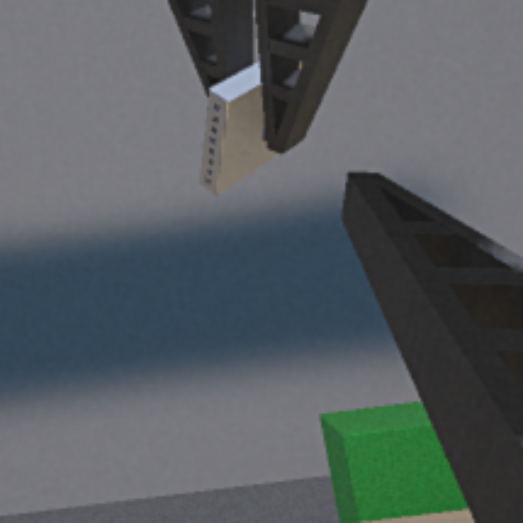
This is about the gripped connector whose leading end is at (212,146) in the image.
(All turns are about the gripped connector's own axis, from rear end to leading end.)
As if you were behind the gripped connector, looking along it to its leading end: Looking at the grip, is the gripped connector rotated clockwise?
No
